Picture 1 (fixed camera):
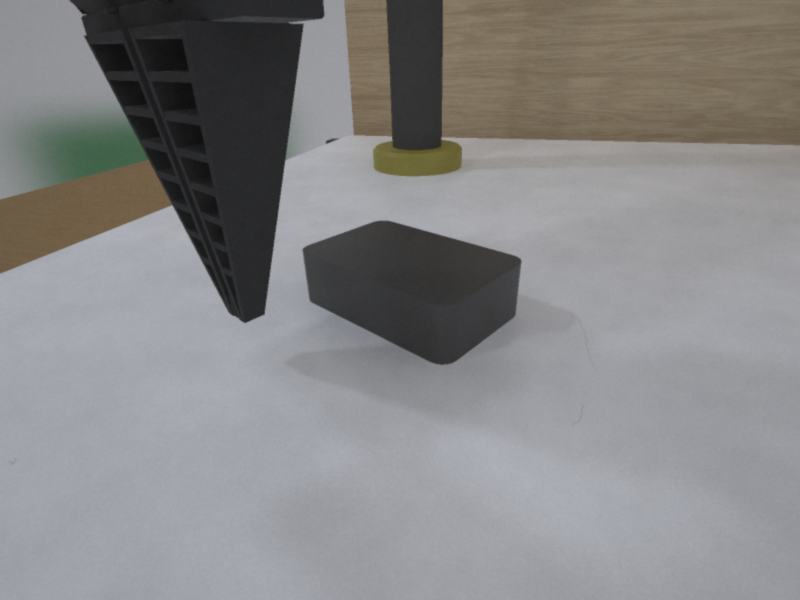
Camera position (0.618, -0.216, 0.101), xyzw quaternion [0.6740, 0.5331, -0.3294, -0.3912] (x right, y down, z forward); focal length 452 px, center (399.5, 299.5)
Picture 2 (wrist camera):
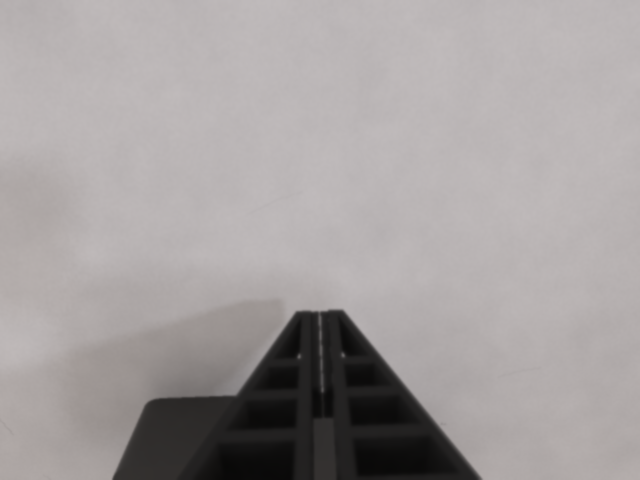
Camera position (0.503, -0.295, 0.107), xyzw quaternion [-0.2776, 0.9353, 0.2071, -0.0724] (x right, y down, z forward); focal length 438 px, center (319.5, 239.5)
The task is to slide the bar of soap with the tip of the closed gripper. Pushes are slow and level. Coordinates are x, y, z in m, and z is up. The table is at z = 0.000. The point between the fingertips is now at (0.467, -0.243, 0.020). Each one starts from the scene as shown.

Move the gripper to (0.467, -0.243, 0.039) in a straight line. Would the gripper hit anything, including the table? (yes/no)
no

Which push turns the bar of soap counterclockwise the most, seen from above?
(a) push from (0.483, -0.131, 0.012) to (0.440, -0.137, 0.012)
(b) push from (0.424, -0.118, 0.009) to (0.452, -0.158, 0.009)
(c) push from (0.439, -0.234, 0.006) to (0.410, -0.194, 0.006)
(a)

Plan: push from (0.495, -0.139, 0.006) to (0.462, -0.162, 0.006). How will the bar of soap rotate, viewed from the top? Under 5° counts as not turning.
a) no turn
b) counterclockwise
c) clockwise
a

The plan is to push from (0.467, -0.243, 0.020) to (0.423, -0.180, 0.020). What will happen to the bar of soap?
It slides, and turns clockwise by about 30° (seen from above).

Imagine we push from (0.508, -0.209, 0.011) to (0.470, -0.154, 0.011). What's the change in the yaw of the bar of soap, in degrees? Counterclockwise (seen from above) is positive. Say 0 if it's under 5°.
31

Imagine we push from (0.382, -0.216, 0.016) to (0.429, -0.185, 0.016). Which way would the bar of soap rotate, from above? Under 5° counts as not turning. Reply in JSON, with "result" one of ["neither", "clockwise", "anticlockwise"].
{"result": "neither"}

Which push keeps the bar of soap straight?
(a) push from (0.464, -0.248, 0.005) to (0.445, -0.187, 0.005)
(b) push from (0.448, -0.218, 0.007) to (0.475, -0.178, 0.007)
(a)

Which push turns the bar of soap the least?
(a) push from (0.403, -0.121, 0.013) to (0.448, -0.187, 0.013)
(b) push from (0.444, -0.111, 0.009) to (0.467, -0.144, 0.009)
(a)
